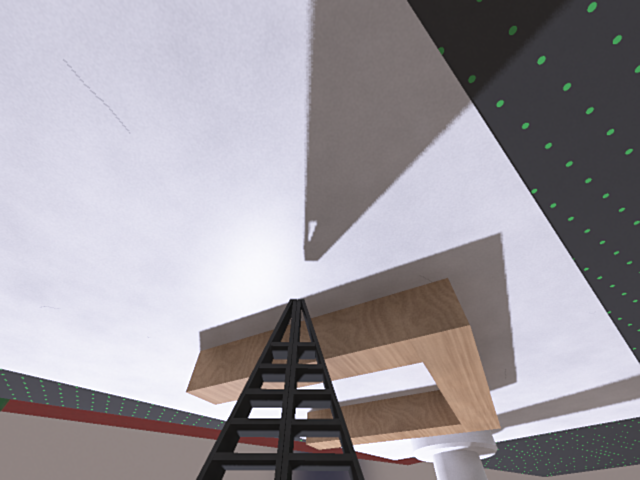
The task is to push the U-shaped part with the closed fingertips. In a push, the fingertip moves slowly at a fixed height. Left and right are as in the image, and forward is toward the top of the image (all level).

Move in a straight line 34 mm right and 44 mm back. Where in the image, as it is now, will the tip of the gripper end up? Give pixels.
(363, 351)

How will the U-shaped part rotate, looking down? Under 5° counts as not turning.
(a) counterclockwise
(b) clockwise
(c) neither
c

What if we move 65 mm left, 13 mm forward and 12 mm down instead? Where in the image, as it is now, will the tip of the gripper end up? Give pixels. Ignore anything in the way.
(150, 264)

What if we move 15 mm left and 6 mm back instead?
(265, 311)
